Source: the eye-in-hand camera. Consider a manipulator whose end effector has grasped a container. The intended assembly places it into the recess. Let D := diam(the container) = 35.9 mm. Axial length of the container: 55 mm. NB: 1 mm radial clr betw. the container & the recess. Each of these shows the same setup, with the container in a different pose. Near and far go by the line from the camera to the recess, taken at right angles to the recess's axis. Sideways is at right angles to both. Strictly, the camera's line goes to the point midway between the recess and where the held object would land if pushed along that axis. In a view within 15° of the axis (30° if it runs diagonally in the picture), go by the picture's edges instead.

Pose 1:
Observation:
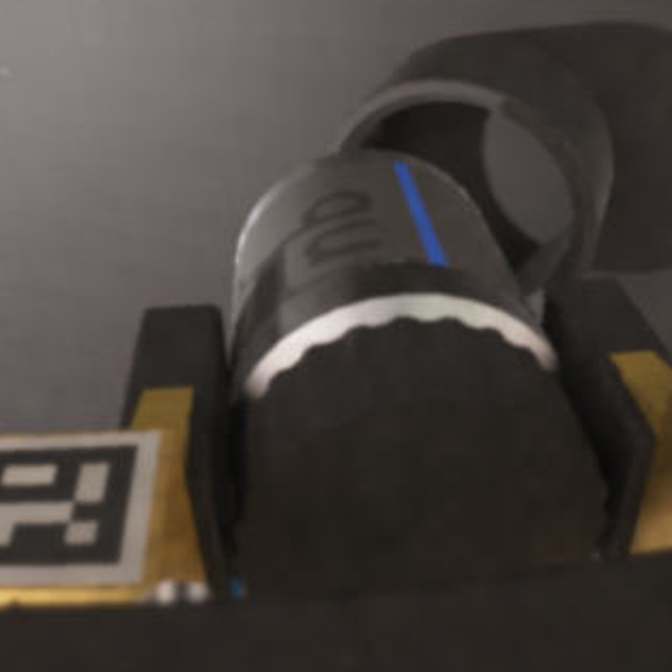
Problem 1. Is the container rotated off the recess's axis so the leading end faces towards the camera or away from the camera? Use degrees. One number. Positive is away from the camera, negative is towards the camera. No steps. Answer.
17.5

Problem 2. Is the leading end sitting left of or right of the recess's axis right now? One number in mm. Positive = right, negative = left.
-7.8
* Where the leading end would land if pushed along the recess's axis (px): (402, 205)

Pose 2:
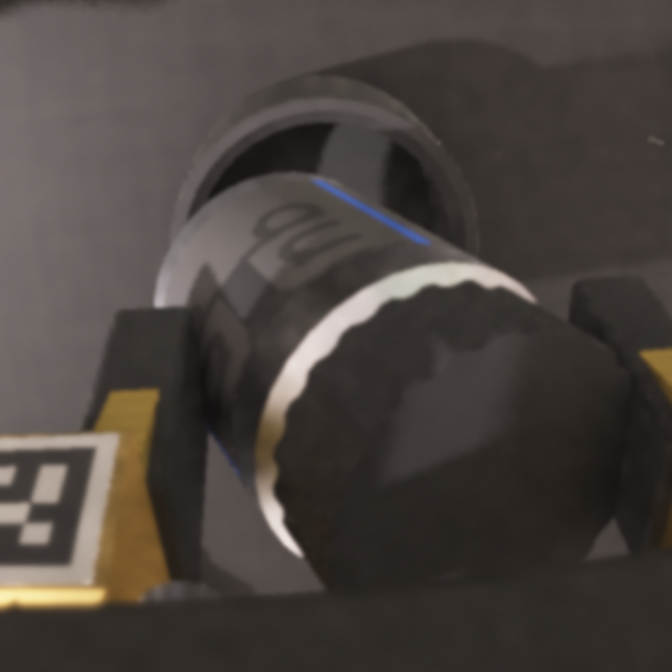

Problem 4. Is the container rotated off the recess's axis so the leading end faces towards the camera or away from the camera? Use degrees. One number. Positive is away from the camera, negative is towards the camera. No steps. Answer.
-1.8

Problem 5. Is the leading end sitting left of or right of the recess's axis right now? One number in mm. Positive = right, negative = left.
-7.8
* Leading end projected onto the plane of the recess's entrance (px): (274, 278)

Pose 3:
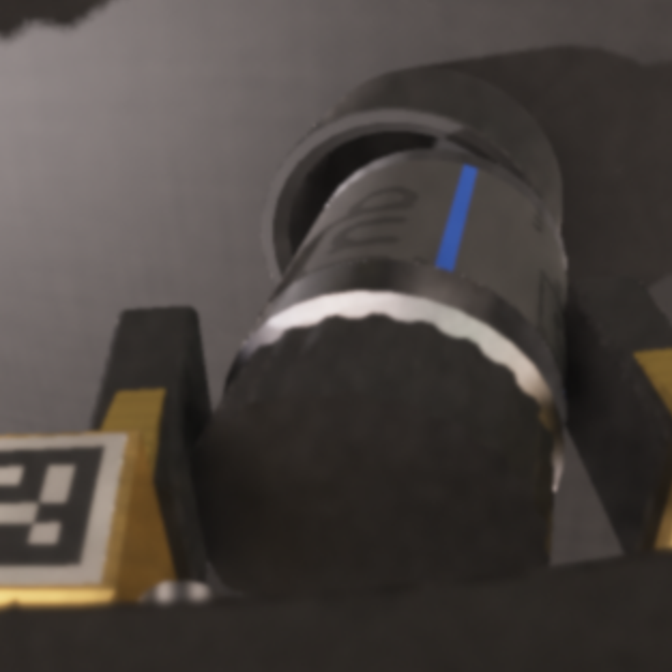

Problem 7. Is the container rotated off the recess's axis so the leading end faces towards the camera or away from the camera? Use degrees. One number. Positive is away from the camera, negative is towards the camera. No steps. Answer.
1.3

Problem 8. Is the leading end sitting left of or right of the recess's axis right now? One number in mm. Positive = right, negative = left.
5.5
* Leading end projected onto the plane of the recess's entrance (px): (446, 245)
